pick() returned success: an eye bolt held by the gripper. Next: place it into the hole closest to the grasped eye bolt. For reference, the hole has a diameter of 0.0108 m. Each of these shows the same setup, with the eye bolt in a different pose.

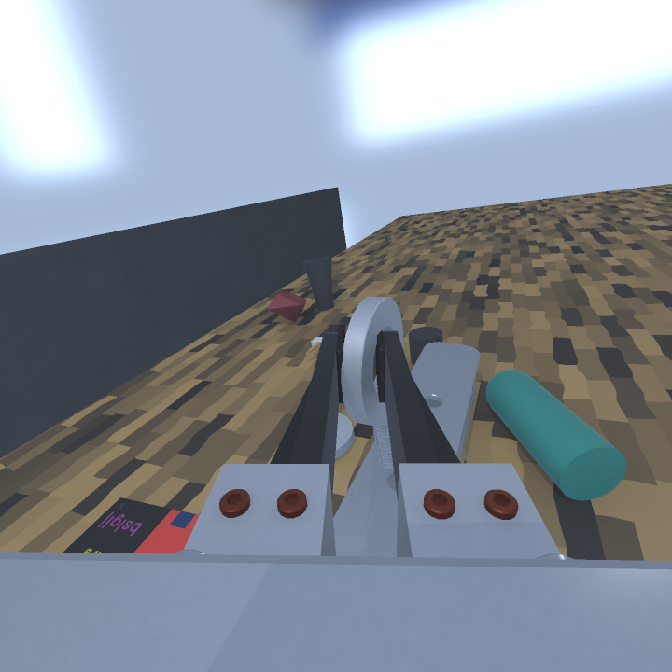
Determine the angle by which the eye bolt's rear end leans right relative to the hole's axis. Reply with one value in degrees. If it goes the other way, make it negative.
-6

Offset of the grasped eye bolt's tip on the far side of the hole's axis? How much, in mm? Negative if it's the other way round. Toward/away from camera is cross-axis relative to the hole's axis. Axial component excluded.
2

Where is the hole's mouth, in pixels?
(401, 480)

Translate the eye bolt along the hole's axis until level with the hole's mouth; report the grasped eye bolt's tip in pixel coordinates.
(390, 476)

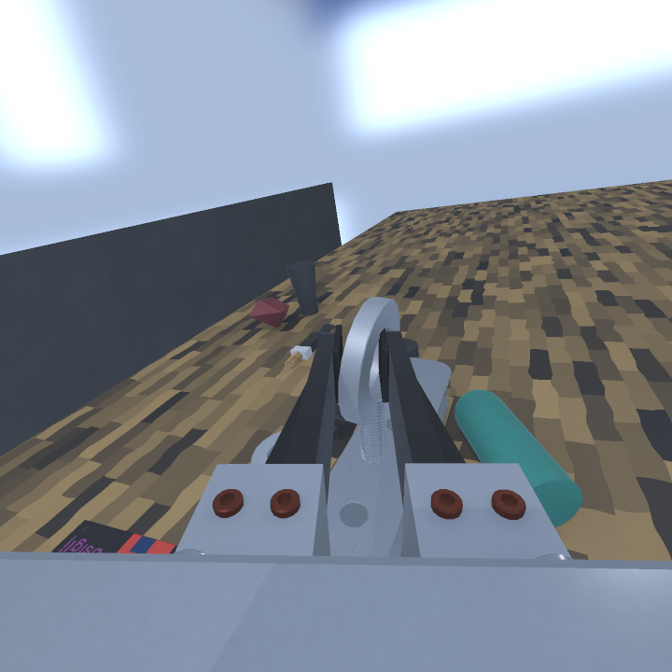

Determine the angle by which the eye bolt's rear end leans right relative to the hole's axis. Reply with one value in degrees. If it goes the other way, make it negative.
0

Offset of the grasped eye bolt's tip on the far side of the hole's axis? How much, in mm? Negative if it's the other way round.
13

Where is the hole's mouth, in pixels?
(353, 513)

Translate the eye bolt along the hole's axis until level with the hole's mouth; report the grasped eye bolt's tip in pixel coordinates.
(373, 486)

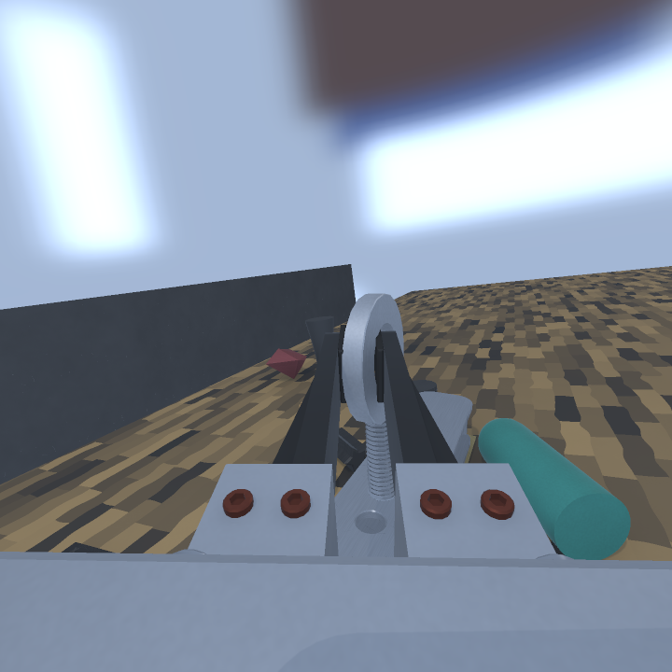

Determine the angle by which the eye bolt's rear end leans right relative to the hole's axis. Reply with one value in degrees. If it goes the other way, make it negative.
-2

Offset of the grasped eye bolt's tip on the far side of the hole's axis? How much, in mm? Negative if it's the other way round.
0

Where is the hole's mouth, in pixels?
(370, 521)

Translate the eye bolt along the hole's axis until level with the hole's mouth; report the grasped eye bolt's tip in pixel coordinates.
(382, 521)

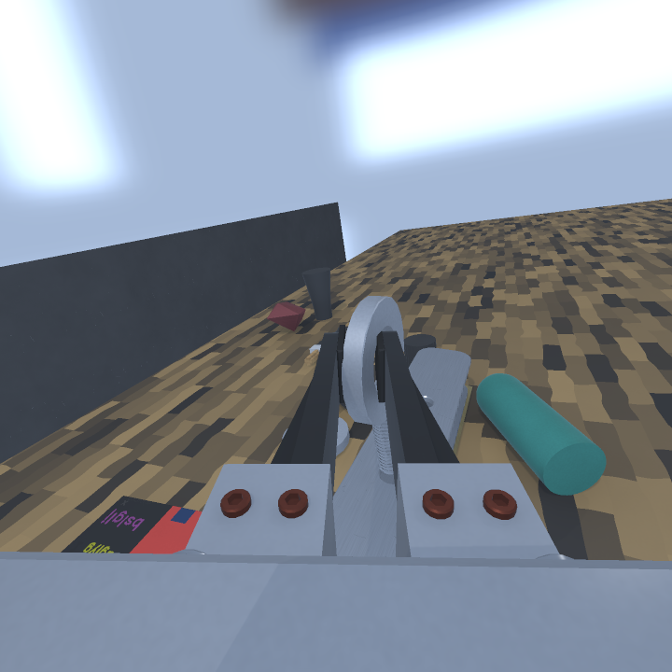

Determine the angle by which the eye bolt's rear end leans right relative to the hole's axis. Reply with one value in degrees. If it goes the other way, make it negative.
-6

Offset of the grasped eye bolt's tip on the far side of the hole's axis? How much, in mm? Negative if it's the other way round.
-8

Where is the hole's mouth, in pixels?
(392, 473)

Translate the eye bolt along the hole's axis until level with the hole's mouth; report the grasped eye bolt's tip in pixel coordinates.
(391, 488)

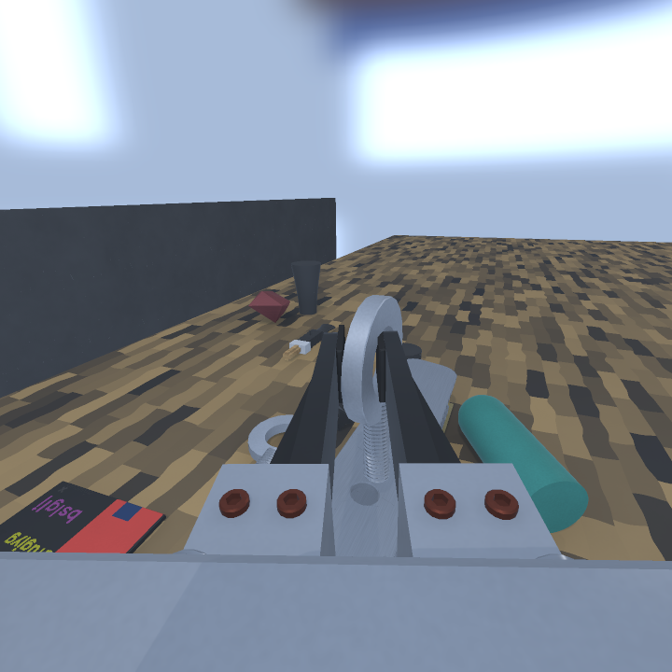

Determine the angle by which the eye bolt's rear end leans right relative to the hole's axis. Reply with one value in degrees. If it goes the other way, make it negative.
-8

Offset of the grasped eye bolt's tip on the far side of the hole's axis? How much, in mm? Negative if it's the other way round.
2

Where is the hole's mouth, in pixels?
(364, 493)

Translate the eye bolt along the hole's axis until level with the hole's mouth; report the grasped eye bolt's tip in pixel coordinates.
(373, 490)

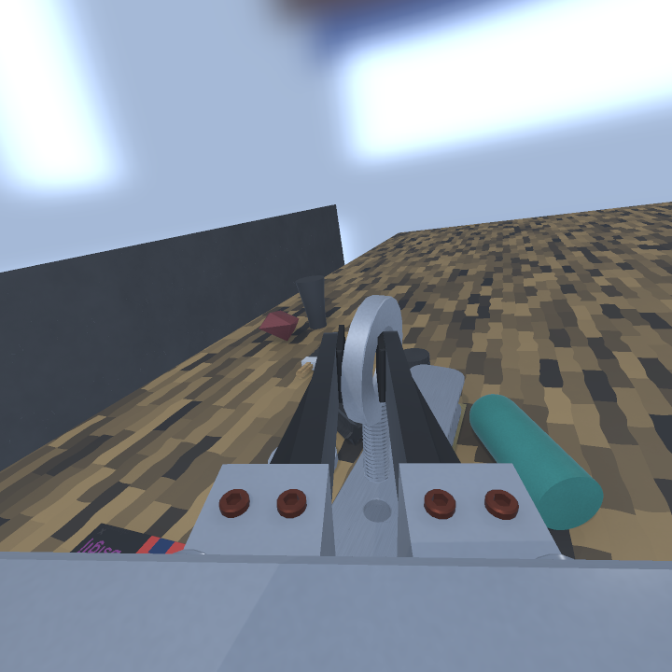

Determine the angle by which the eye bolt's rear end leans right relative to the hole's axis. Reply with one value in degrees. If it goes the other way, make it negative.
0

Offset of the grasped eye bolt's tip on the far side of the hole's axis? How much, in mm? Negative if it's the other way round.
0

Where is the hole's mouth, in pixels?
(377, 509)

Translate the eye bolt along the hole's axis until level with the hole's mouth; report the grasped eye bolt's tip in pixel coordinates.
(377, 509)

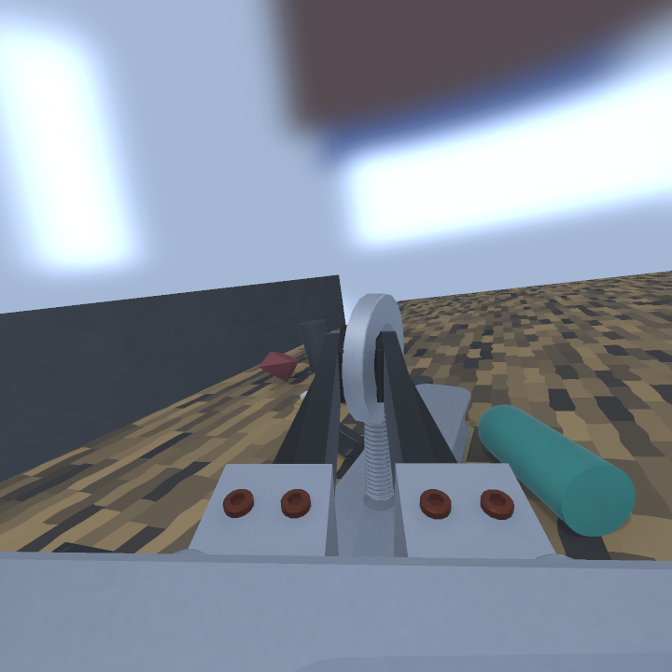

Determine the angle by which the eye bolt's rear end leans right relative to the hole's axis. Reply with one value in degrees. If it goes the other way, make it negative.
0

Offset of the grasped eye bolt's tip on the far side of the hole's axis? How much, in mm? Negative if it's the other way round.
0

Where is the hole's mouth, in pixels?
(379, 499)

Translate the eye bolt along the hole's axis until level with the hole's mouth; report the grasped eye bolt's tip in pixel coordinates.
(379, 499)
